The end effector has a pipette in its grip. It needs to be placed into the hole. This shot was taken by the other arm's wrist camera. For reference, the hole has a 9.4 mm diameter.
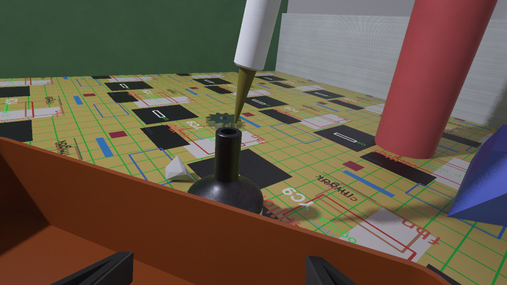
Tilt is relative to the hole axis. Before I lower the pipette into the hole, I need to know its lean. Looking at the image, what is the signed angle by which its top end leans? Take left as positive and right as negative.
-9°
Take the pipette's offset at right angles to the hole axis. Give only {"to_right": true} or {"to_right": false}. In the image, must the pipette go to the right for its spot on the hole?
{"to_right": false}
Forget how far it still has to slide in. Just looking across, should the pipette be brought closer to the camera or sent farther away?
farther away
